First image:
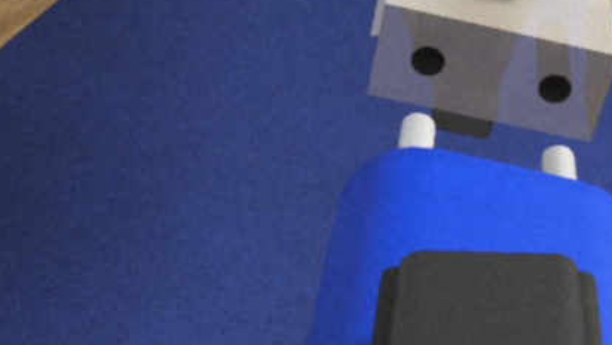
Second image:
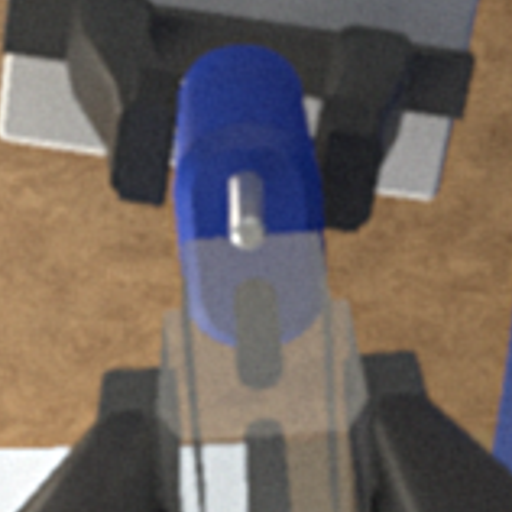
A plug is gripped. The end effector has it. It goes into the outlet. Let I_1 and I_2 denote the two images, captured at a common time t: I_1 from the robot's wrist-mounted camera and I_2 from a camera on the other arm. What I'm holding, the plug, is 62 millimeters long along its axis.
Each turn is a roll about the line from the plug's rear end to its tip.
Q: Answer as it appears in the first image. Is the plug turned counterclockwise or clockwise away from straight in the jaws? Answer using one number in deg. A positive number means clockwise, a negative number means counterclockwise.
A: 14

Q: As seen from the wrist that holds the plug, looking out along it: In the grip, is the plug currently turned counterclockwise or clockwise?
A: clockwise

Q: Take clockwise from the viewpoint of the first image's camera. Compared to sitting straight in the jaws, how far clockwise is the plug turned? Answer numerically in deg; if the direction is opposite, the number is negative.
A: 14
